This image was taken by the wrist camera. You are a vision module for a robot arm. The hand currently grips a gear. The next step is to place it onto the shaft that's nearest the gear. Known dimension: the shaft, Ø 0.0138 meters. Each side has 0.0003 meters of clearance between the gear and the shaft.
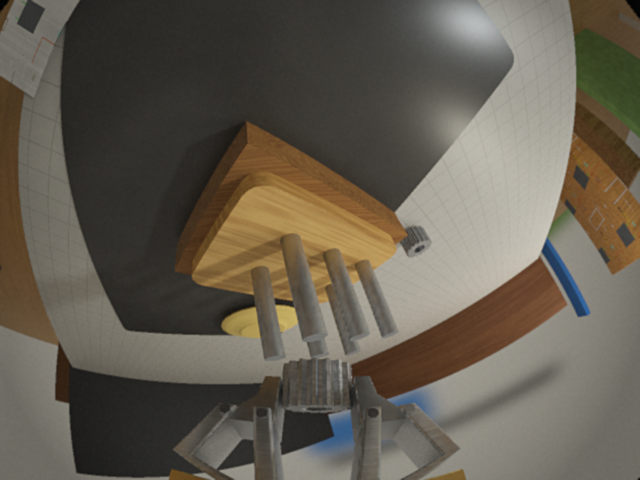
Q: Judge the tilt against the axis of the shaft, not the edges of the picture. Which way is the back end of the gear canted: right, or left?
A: It's canted left.
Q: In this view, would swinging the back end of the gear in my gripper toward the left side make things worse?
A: Yes
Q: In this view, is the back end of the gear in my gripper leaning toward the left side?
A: Yes
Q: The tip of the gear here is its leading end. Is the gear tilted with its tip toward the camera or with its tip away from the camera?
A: It's tilted 9° with its tip away from the camera.
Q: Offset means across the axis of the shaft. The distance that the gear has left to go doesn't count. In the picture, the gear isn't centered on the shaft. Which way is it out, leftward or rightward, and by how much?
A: Leftward, 3.0 mm
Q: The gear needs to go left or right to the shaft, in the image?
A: Right
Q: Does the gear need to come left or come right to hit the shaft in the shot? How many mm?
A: Right, 3.0 mm
